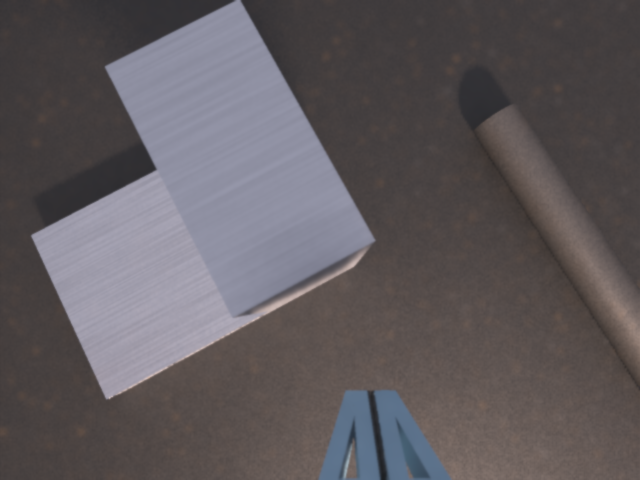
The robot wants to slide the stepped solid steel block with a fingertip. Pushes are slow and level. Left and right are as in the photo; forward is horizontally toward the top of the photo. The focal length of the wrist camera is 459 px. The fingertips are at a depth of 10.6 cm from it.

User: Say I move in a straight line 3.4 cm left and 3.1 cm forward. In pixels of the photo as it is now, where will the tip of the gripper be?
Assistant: (226, 263)

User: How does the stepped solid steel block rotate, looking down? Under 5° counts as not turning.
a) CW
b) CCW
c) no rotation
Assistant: a

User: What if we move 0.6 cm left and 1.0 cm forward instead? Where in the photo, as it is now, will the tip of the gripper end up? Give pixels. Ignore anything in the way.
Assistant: (345, 354)
